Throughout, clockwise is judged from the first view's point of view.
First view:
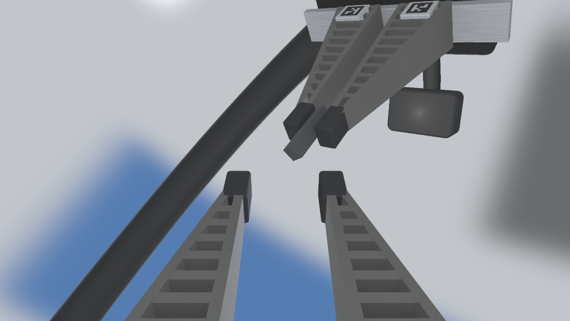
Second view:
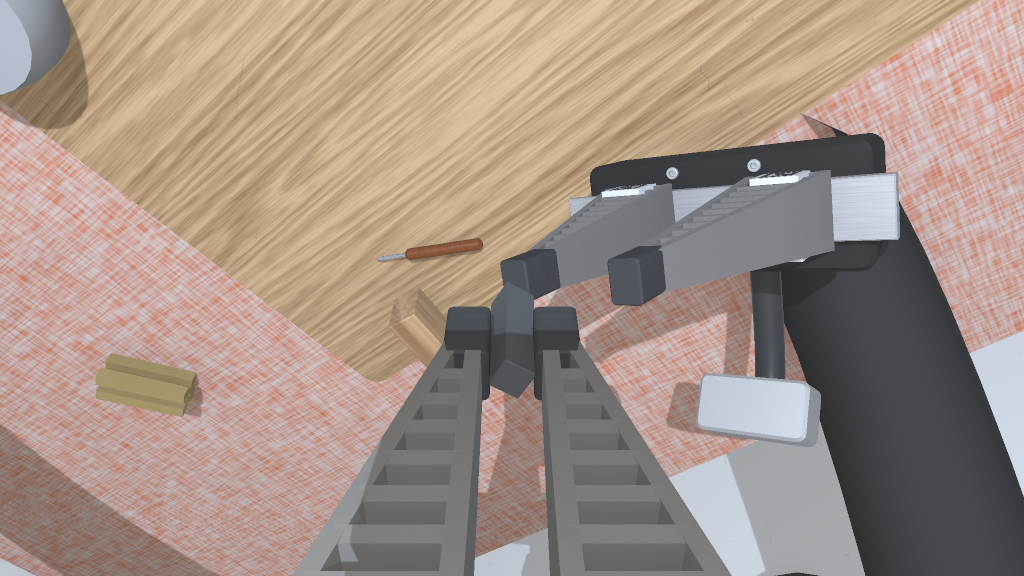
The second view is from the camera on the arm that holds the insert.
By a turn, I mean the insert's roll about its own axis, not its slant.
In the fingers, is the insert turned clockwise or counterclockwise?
Counterclockwise
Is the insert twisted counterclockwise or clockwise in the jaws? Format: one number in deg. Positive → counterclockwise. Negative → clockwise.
31
